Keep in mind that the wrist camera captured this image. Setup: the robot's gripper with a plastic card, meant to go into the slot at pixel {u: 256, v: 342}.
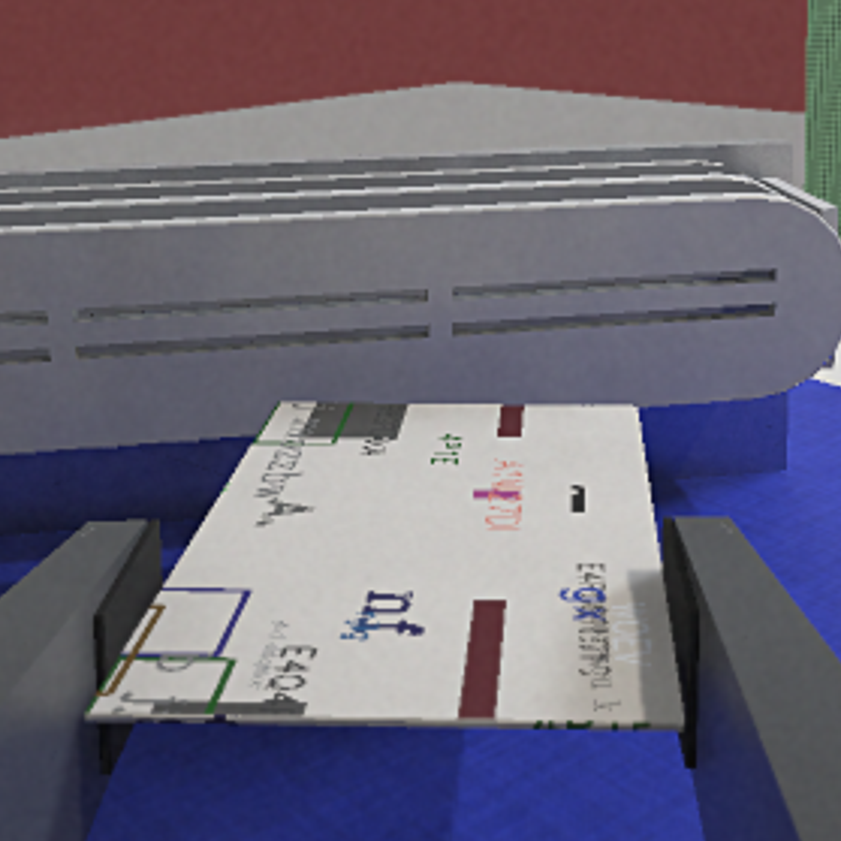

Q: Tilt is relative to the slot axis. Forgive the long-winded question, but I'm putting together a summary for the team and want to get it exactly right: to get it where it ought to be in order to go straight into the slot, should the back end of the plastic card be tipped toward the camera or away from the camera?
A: Away
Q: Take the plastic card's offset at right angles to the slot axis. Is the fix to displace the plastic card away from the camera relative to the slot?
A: No
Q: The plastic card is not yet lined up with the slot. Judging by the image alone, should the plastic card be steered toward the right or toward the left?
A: Toward the left
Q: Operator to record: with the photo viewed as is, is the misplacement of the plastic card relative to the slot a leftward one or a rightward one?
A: Rightward
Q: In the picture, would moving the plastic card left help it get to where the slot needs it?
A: Yes
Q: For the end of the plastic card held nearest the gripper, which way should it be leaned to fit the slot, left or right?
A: right
